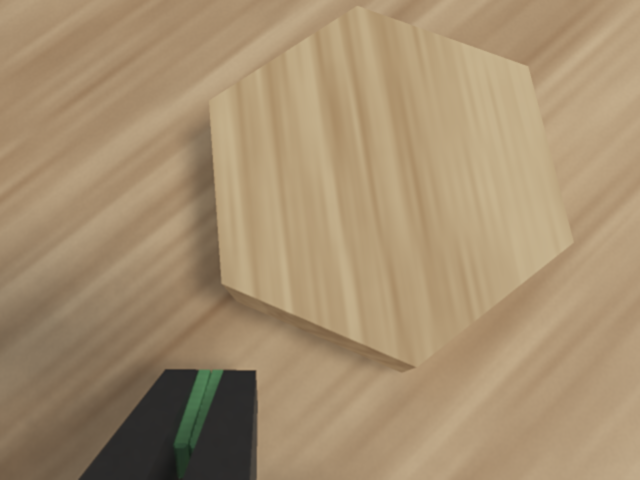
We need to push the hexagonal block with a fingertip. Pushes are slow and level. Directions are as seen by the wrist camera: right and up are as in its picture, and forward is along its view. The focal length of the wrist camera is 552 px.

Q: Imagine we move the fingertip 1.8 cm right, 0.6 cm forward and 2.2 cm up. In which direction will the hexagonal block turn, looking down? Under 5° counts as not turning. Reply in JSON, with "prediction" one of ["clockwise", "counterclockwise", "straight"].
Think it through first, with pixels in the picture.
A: The push goes from (213, 383) to (307, 266).
In the picture, it goes mostly up.
The center of mass is at (379, 186). Projected to the push's height, it's at (380, 181).
The push's line passes through the center of mass.
Pushing up, through the center of mass, slides it with almost no turn.
Answer: {"prediction": "straight"}
